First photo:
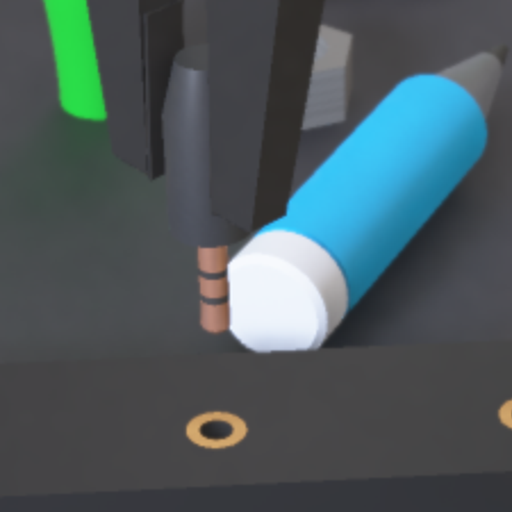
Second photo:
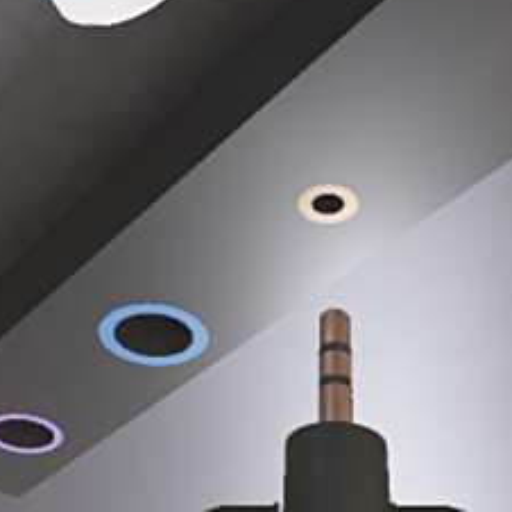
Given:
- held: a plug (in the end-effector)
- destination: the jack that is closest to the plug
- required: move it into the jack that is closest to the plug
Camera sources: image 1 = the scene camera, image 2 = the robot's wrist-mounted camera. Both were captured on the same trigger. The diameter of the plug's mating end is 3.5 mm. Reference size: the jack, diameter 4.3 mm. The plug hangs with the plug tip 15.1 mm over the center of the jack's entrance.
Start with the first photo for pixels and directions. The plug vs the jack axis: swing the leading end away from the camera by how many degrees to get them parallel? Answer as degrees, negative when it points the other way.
1.3

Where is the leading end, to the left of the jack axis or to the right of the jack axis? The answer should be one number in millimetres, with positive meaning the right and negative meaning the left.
0

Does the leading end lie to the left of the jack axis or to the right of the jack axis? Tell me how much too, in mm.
0 mm

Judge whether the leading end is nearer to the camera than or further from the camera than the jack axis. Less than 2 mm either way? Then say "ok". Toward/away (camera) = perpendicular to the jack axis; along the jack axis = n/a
ok

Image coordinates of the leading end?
[216, 327]

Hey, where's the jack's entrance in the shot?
[216, 430]

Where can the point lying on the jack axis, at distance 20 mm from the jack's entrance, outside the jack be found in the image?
[213, 293]

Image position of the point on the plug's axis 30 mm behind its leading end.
[205, 103]

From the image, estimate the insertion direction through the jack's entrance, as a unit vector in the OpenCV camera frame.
[0.01, 0.83, 0.56]

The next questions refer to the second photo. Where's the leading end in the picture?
[334, 314]

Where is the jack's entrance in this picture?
[327, 203]

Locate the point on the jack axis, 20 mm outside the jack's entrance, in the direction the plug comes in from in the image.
[334, 357]

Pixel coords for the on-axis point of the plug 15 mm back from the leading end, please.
[336, 456]

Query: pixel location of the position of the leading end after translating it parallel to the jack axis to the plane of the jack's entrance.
[329, 202]

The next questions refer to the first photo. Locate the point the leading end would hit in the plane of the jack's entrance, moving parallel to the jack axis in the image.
[218, 430]

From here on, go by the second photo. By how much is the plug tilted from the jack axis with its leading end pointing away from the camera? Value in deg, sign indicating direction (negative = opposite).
0.0

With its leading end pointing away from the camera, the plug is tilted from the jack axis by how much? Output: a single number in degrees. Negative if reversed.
0.0
